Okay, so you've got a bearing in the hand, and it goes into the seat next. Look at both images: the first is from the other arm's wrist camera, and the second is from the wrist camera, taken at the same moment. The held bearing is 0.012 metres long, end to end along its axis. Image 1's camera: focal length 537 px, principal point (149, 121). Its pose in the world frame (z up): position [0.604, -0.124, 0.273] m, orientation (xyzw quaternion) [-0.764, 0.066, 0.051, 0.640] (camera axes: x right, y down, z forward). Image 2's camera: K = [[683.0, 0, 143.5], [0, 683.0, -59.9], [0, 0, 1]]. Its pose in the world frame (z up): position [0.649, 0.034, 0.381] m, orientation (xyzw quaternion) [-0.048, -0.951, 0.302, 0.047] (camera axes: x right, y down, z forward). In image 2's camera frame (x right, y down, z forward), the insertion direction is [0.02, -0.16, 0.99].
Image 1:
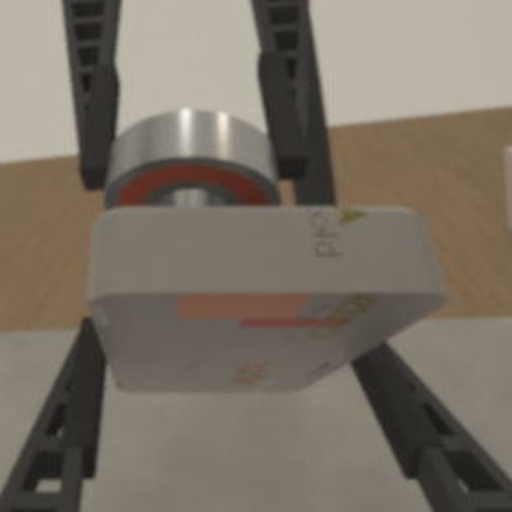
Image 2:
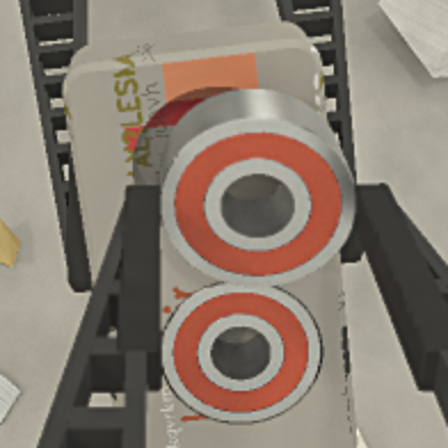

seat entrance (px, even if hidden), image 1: (223, 259)
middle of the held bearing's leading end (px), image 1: (191, 207)
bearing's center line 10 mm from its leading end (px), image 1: (191, 170)
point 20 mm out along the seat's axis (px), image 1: (217, 179)
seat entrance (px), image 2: (218, 168)
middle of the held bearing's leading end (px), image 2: (251, 170)
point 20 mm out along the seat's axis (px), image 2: (226, 215)
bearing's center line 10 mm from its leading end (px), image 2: (256, 199)
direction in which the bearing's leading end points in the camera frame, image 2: [0.05, -0.26, 0.96]
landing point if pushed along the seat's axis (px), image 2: (244, 148)
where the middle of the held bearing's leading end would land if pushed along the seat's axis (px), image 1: (193, 252)
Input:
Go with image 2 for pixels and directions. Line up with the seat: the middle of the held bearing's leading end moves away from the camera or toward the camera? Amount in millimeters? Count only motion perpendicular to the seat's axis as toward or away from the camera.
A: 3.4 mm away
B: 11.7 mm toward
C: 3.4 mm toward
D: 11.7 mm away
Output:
A
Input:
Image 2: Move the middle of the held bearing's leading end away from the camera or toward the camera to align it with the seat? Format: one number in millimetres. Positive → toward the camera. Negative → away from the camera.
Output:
-3.4
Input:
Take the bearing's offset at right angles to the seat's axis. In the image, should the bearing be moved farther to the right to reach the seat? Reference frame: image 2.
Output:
No
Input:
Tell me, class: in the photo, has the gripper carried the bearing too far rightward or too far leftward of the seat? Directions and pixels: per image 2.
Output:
It has carried it too far rightward.
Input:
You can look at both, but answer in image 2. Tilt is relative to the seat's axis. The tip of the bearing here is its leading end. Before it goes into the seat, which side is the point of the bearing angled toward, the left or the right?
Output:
It's angled toward the right.
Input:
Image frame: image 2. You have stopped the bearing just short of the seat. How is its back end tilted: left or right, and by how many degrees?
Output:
Left, 3°
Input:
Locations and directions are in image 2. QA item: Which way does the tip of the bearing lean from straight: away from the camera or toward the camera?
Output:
The tip leans 5° toward the camera.
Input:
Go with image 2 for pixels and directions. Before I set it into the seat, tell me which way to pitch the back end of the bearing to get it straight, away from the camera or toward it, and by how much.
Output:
Toward the camera by 5°
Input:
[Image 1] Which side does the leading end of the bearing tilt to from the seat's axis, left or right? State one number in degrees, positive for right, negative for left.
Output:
-2
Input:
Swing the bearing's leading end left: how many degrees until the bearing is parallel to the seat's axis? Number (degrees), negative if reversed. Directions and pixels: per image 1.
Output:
-2
